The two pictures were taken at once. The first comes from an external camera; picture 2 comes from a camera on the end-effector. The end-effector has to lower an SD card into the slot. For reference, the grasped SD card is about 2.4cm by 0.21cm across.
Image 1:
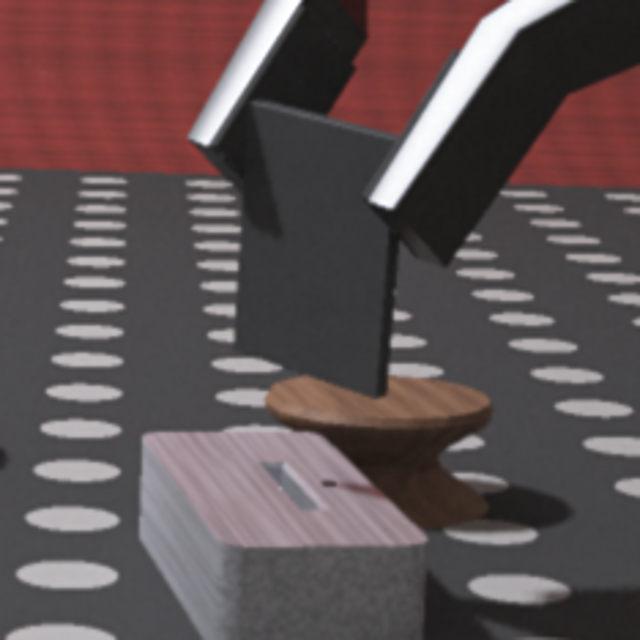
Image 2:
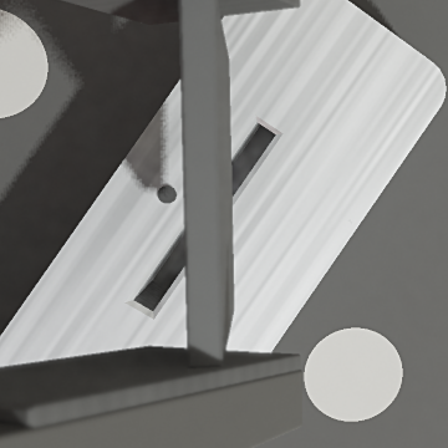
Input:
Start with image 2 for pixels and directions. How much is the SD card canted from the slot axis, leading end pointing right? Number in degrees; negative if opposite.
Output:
-4

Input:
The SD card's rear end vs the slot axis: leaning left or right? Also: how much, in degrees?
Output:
4° right

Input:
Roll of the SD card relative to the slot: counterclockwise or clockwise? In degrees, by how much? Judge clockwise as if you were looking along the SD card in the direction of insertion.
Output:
34° counterclockwise

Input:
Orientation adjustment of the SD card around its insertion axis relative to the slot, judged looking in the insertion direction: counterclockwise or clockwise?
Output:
clockwise

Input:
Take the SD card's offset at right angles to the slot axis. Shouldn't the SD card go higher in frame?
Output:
No

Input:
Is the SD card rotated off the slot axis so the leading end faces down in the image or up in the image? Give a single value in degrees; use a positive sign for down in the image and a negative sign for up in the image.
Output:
5

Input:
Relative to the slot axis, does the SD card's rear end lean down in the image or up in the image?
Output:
up

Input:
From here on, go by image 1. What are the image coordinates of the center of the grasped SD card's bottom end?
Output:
(308, 373)

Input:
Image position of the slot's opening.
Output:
(293, 485)

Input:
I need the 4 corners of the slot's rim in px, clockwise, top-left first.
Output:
(263, 463), (282, 463), (324, 509), (304, 509)

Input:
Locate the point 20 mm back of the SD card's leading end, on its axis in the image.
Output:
(319, 215)

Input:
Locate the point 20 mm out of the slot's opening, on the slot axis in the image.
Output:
(299, 329)

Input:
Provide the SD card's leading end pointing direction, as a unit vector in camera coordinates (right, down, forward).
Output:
[-0.05, 0.96, 0.29]

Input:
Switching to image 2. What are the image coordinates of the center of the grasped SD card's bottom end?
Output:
(220, 185)

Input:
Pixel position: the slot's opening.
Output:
(204, 217)

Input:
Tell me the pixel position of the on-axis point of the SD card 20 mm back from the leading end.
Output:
(210, 181)

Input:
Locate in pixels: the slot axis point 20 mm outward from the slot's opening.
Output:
(177, 241)

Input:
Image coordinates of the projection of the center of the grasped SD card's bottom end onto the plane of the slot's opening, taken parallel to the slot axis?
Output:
(235, 174)

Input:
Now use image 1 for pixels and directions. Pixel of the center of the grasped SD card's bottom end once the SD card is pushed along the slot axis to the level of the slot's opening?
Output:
(302, 496)
